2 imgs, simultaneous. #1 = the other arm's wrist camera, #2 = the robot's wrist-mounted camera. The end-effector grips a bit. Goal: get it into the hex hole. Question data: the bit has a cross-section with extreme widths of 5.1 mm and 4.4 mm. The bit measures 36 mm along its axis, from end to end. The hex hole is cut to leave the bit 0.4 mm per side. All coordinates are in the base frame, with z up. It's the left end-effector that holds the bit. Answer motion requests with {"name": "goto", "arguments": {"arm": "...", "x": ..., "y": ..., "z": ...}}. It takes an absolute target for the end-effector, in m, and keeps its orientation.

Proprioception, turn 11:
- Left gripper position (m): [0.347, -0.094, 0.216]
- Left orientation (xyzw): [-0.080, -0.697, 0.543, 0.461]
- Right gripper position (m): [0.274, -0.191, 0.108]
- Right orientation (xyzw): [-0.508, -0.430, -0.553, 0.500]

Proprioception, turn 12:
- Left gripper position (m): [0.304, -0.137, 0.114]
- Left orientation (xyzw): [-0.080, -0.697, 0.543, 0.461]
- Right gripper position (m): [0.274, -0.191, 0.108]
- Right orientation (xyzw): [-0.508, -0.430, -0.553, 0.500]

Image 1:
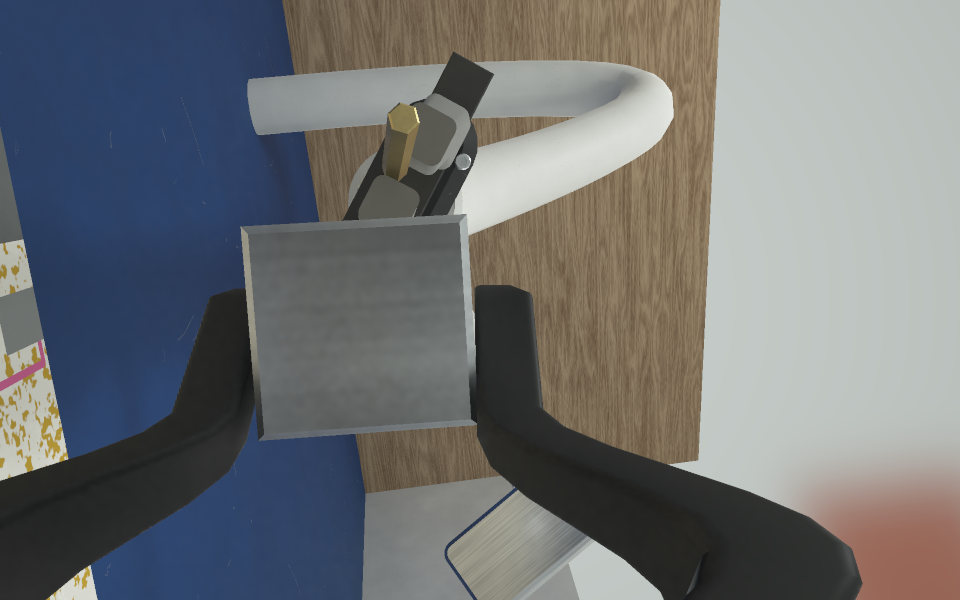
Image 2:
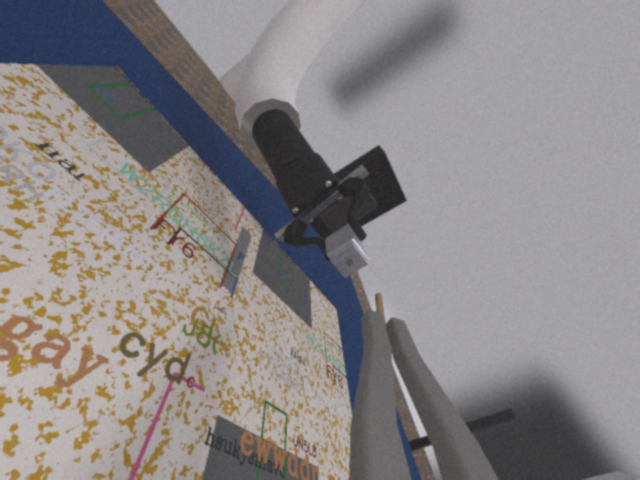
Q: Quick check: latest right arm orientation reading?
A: [-0.508, -0.430, -0.553, 0.500]
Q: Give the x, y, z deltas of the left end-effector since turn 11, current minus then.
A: [-0.043, -0.043, -0.102]
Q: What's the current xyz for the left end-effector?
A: [0.304, -0.137, 0.114]
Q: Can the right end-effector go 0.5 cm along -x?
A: {"name": "goto", "arguments": {"arm": "right", "x": 0.269, "y": -0.191, "z": 0.108}}
